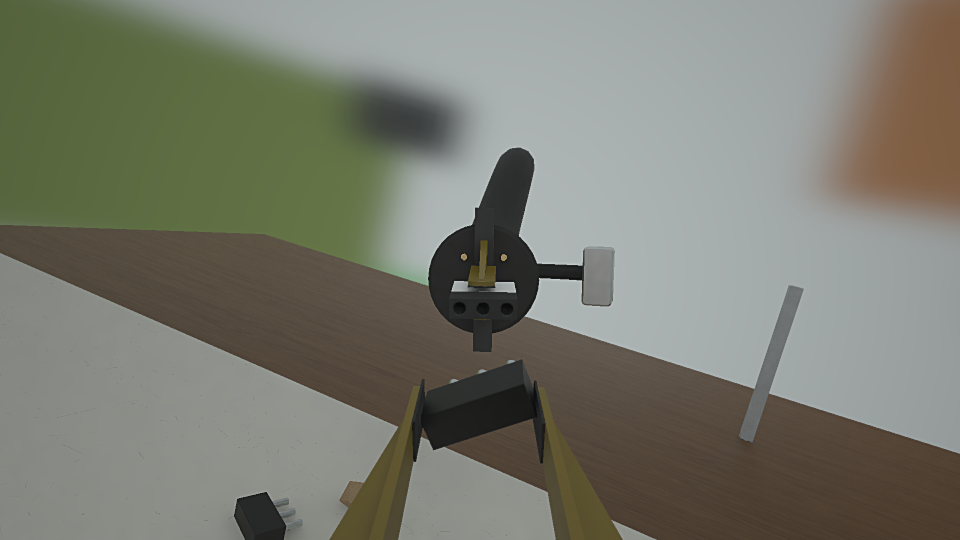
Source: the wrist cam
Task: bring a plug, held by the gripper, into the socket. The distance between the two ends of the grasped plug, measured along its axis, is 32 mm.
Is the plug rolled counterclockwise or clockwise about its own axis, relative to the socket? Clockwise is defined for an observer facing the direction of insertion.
counterclockwise
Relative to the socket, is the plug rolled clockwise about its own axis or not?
no
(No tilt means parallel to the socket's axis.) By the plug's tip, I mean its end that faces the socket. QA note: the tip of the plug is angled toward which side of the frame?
Right
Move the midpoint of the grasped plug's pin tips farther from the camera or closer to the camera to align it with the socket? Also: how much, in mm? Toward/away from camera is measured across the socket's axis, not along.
9.6 mm closer
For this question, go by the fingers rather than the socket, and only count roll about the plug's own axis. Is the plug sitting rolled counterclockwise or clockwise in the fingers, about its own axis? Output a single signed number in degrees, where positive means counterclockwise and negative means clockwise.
22
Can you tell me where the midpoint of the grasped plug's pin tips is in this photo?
[482, 375]
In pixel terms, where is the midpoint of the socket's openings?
[483, 309]
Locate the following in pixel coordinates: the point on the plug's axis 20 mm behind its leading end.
[479, 399]
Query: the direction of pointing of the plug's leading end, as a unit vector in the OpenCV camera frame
[0.05, -0.22, 0.97]
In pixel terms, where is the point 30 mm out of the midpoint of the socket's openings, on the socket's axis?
[482, 329]
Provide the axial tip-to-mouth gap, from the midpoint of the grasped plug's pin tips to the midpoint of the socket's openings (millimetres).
56.9
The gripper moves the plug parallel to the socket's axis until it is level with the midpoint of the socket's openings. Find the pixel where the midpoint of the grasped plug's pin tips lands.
[484, 327]
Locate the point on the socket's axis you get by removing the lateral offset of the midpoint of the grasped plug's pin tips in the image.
[481, 352]
